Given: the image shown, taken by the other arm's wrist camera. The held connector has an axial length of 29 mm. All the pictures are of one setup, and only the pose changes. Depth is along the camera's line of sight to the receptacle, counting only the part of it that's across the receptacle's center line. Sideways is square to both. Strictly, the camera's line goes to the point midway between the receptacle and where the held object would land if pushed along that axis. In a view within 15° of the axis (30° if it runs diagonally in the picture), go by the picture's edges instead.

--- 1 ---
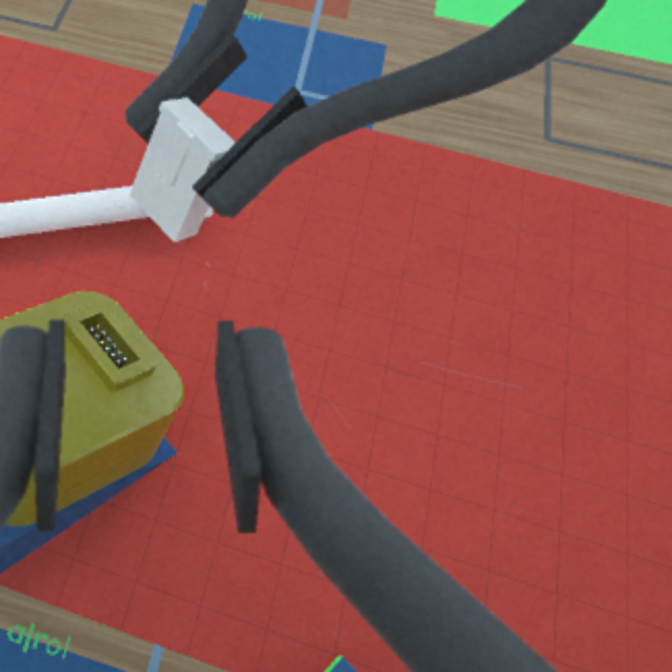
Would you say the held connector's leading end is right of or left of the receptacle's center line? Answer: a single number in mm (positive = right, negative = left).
0

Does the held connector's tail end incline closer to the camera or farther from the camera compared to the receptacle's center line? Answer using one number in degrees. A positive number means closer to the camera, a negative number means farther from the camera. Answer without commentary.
0

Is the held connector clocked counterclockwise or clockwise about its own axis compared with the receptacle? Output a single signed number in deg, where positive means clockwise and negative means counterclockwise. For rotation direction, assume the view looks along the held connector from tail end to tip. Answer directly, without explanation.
0

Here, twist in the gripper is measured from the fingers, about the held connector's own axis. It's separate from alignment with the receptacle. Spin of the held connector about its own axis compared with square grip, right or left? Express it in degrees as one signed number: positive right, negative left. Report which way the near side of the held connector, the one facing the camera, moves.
0

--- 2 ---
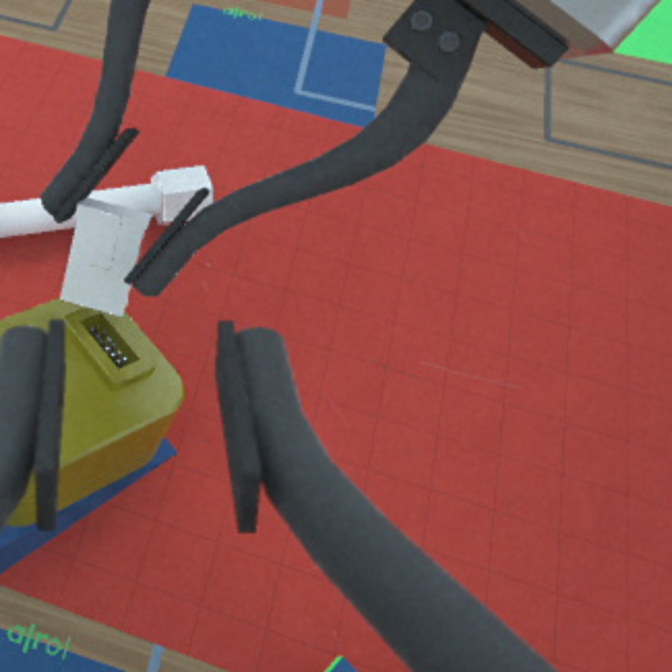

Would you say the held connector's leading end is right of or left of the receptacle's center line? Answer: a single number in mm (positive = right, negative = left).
-8

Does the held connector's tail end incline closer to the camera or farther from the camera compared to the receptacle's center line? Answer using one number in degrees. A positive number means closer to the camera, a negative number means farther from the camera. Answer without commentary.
-21

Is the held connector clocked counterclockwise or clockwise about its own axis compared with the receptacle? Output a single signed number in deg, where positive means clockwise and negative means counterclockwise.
-37

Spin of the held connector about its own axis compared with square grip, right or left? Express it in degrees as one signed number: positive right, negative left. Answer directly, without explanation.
11

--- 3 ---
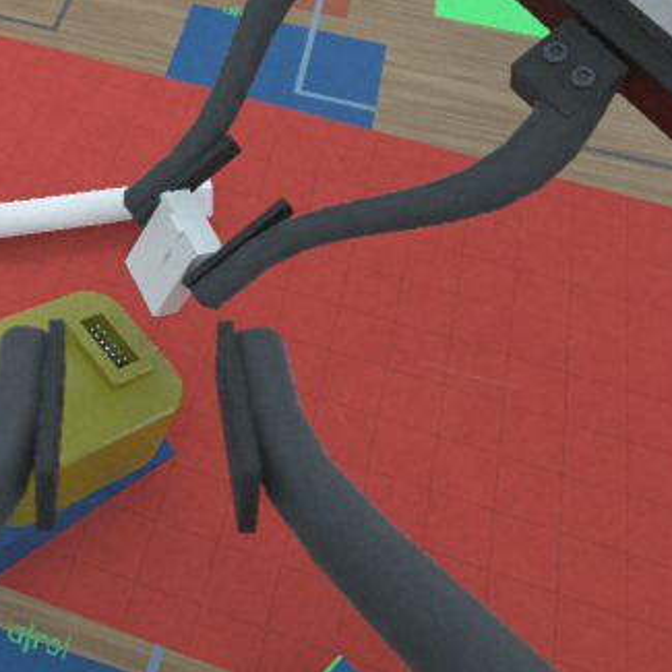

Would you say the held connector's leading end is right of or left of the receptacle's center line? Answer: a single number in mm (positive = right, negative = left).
4

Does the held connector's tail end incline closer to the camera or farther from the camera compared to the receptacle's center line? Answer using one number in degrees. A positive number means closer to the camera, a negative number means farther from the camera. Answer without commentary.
5

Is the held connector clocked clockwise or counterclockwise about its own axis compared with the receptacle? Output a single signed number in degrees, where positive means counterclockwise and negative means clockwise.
-10

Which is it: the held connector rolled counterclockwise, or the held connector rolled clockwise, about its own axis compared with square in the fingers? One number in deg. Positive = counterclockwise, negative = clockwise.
-11

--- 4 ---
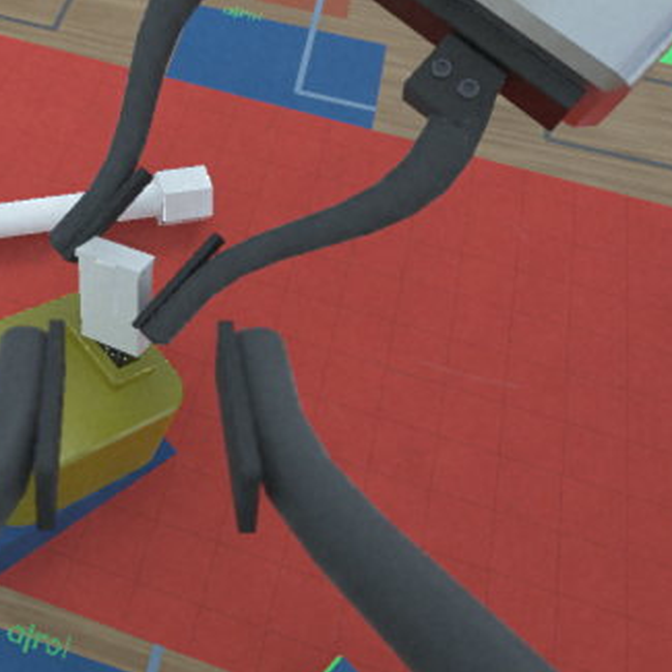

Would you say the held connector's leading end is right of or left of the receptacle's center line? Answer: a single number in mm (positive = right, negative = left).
2

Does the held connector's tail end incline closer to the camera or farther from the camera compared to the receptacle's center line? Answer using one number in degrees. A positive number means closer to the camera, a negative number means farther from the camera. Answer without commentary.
-4

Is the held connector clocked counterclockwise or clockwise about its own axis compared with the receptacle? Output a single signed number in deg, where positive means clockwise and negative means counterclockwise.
-18

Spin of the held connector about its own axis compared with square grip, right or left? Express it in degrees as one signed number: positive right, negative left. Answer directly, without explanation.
7

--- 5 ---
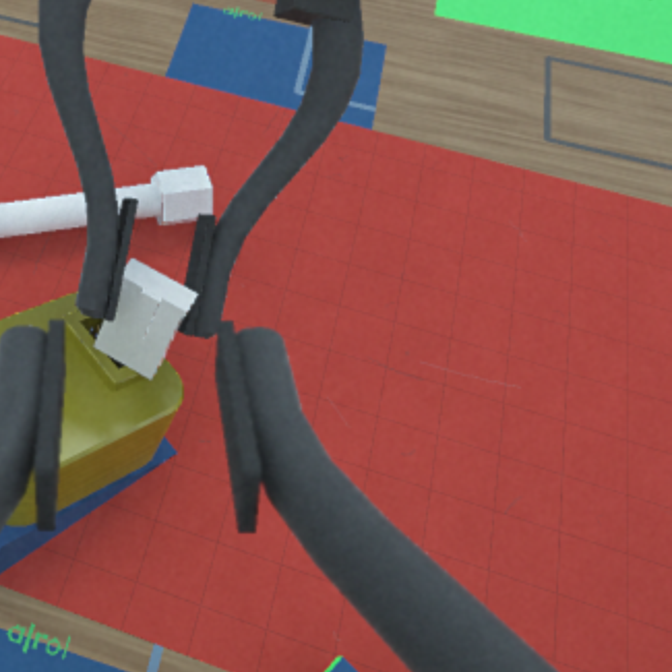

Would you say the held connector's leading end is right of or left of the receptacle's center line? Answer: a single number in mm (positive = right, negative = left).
6

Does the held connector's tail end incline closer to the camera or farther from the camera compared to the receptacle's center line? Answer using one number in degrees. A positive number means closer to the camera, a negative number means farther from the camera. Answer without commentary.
0

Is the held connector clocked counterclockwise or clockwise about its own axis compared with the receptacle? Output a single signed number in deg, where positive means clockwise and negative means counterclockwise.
-26

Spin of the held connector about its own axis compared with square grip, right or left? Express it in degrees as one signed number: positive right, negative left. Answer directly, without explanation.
-27

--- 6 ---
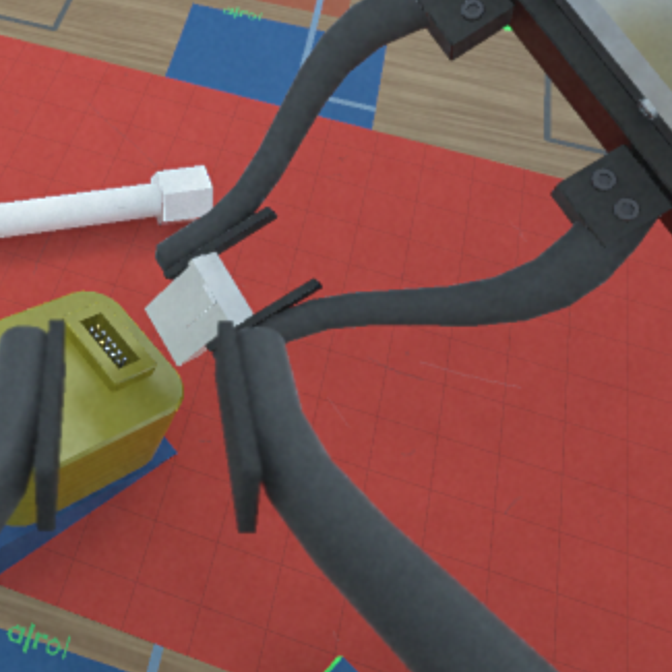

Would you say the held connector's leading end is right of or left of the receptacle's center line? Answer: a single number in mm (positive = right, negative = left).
14

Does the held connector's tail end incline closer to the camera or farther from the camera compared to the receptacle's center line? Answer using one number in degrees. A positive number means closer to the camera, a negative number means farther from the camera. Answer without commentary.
11

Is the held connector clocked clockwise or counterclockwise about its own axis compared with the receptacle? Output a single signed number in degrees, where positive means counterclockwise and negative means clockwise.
0

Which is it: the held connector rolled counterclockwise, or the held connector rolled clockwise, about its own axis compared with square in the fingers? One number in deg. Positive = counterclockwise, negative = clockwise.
0

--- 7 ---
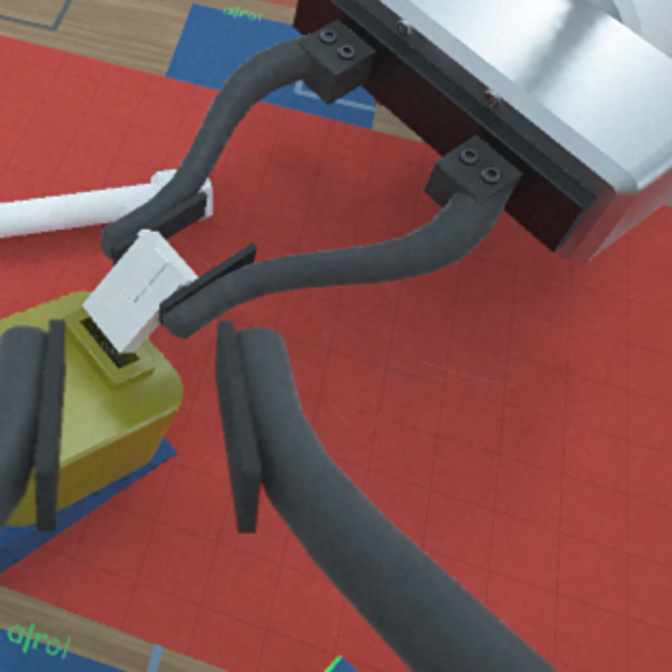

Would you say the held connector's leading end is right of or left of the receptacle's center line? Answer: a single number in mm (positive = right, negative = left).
-2

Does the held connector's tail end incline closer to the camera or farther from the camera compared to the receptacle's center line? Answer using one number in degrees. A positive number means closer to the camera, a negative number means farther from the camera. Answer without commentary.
-21

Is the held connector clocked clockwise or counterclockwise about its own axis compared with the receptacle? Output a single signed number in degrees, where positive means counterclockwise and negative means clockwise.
1

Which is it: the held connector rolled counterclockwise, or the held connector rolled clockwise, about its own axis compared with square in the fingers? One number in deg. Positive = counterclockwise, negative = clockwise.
0

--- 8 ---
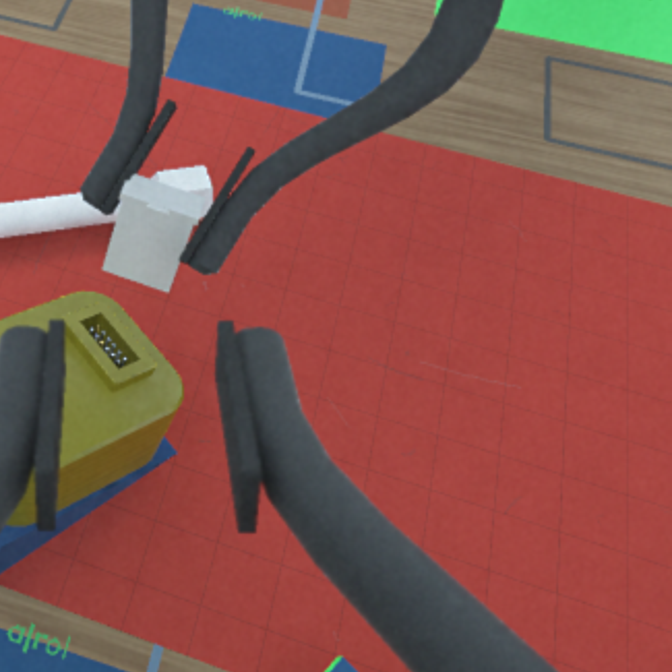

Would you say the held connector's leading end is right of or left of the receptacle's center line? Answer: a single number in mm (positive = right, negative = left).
0

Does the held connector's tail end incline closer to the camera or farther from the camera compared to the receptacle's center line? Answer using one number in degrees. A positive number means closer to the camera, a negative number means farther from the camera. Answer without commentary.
6

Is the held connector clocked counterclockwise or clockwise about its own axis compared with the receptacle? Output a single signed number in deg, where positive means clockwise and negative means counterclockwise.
-38

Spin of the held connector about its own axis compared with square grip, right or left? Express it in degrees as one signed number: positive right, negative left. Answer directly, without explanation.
11
